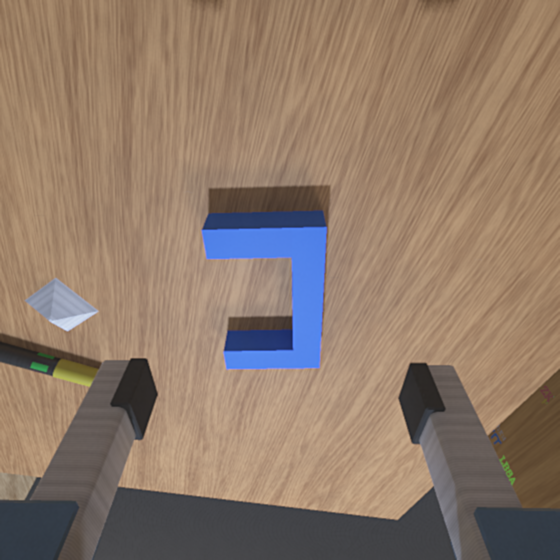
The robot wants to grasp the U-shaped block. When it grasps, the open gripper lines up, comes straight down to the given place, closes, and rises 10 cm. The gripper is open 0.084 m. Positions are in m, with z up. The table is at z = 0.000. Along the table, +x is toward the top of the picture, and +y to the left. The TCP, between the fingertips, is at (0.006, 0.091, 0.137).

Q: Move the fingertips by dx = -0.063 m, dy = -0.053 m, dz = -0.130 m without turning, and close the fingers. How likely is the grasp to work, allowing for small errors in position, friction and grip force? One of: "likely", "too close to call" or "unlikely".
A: unlikely

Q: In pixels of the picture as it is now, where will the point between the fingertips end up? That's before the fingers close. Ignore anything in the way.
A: (353, 291)
